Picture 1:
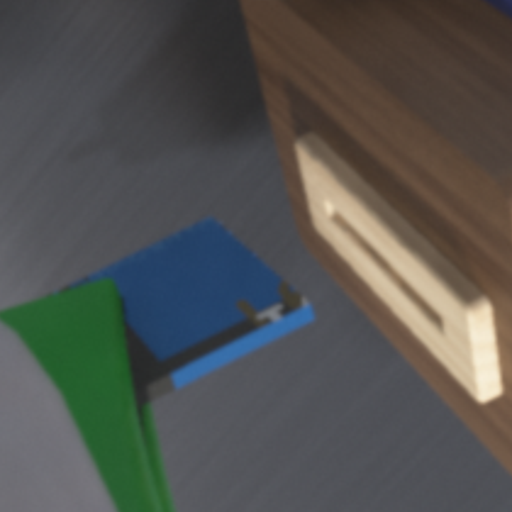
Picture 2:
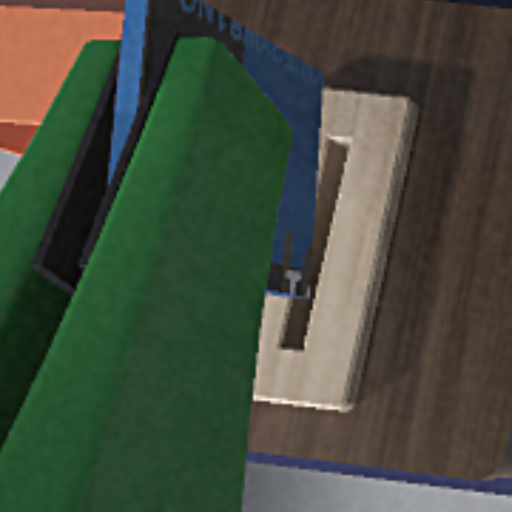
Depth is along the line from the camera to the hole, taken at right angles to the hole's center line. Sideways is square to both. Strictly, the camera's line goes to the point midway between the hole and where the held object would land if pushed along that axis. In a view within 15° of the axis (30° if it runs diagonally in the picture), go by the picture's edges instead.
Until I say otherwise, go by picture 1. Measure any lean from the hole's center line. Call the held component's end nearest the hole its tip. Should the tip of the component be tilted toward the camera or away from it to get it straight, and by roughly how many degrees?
Toward the camera, 3.7°
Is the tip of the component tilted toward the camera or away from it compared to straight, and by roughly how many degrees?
Away from the camera, 3.7°
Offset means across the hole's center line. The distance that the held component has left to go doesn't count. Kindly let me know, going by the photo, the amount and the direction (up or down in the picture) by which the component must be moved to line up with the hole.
Down, 6.2 mm
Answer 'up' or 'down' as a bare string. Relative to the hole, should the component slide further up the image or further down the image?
down
